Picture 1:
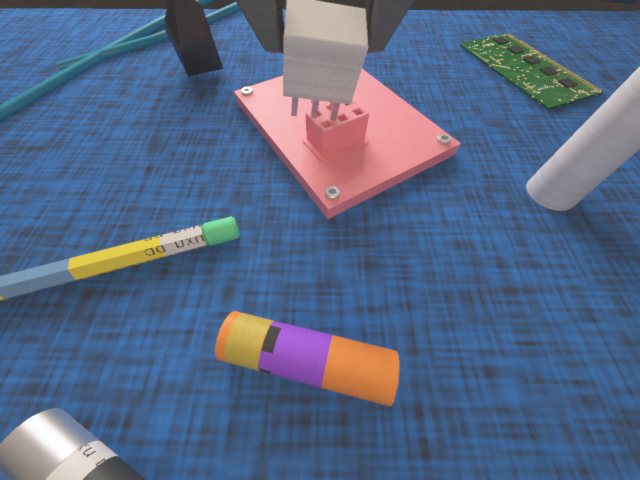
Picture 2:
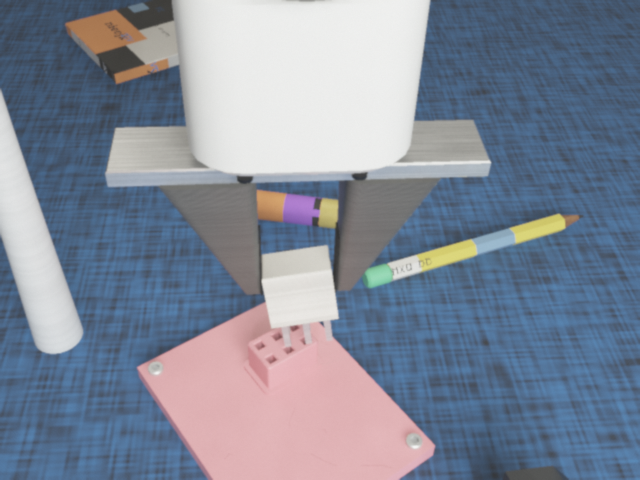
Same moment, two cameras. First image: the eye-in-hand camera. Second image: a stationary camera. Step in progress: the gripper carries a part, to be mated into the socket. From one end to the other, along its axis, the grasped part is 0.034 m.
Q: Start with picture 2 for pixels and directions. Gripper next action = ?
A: Tilt the part's tail end 9° right and 12° toward the camera, pivoting on its tip. Twist it 32° counterclockwise, as seen from its tail end. Shift the part 9.9 mm left and 1.4 mm toward the camera. Then guide it straight in.
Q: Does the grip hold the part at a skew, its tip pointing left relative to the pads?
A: No
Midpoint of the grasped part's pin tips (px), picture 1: [313, 108]
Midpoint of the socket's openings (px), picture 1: [337, 112]
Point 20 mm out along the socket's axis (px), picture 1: [340, 62]
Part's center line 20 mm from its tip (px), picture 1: [320, 64]
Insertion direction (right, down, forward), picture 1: [0.00, 0.52, 0.85]
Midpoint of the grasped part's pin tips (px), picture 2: [308, 335]
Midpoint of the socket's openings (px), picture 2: [282, 342]
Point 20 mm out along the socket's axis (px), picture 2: [282, 307]
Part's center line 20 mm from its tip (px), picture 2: [301, 293]
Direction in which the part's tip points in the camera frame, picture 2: [0.13, 0.84, 0.52]
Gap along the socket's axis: 2.5 mm
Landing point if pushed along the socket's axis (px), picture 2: [308, 339]
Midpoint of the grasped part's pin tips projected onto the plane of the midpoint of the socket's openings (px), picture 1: [314, 113]
